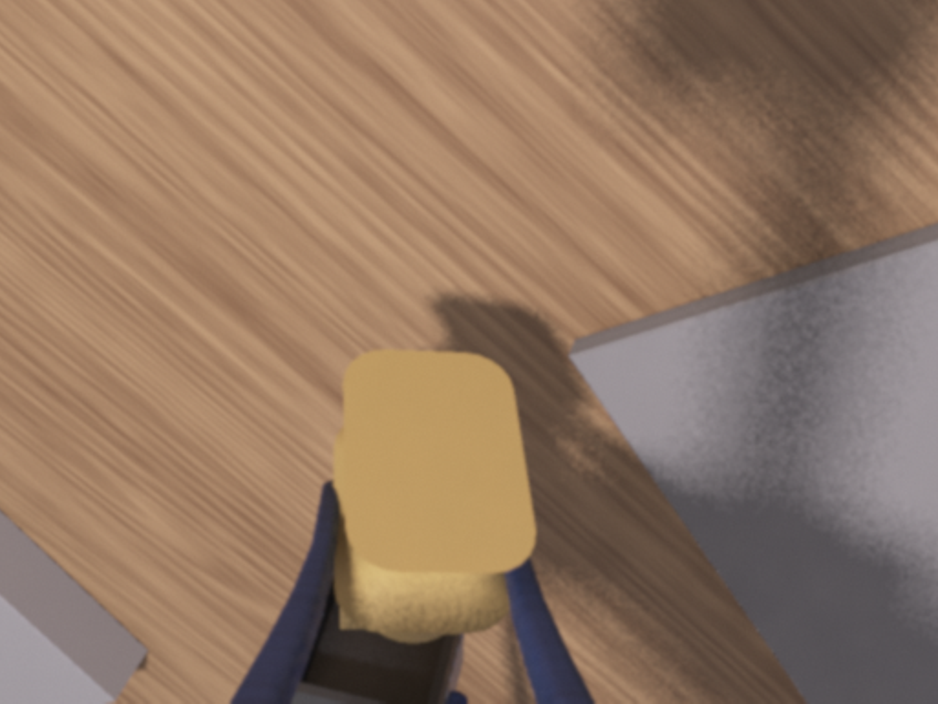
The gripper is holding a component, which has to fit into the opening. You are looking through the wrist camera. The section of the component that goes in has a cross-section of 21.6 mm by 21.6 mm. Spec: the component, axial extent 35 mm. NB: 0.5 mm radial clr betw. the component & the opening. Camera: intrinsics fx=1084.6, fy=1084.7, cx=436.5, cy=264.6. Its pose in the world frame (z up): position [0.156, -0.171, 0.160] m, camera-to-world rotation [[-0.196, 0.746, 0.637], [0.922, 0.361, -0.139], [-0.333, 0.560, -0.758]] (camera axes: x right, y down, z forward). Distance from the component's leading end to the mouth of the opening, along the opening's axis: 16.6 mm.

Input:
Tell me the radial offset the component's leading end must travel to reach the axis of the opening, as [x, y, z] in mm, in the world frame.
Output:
[0.9, -3.9, 2.2]
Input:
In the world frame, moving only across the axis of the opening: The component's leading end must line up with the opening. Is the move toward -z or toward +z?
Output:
+z
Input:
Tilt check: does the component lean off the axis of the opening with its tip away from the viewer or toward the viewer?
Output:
Away
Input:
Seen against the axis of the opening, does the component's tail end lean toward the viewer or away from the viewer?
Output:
Toward
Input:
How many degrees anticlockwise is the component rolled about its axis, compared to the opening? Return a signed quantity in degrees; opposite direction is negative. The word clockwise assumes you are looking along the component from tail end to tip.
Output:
18.4
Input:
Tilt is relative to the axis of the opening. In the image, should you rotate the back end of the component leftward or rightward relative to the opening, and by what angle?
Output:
Leftward, 8.5°
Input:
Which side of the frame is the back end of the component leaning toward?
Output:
Right
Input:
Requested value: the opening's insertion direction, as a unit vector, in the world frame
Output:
[0.98, 0.18, -0.08]
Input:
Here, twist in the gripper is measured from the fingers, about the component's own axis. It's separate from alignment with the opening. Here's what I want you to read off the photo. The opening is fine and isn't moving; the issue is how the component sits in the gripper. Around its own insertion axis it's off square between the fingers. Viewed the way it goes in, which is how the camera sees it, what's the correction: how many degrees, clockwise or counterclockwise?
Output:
5.2 degrees clockwise
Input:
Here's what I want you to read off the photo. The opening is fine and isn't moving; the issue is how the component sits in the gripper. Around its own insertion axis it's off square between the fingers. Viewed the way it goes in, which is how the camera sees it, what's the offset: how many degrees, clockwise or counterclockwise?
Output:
5.2 degrees counterclockwise
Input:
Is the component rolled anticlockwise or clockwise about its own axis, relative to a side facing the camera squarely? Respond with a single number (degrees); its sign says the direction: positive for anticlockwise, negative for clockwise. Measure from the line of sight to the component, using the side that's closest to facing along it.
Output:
15.7
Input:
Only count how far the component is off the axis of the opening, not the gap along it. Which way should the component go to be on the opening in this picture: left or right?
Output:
left
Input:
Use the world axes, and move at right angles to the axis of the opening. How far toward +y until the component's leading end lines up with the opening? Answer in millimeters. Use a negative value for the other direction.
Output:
-3.9
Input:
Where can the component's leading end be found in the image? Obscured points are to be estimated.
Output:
[402, 579]
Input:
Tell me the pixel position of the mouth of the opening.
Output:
[378, 636]
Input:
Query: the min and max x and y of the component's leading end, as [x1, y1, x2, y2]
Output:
[351, 534, 456, 627]
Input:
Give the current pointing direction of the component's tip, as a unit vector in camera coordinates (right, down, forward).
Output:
[-0.15, 0.71, 0.68]
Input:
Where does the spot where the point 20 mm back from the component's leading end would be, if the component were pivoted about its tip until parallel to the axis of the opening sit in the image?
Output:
[400, 506]
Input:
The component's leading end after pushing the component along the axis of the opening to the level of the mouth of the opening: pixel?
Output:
[404, 632]
